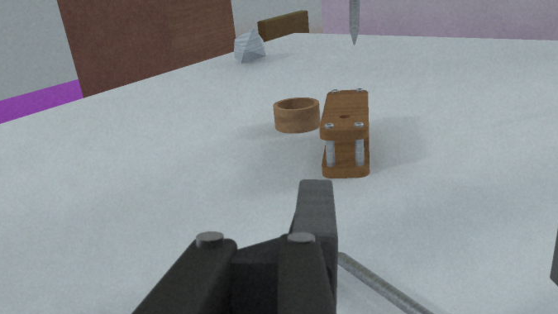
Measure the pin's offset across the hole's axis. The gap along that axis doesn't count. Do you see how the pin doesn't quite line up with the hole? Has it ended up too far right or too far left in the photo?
It's ended up too far right.

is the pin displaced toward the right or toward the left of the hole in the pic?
toward the right

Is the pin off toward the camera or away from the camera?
toward the camera
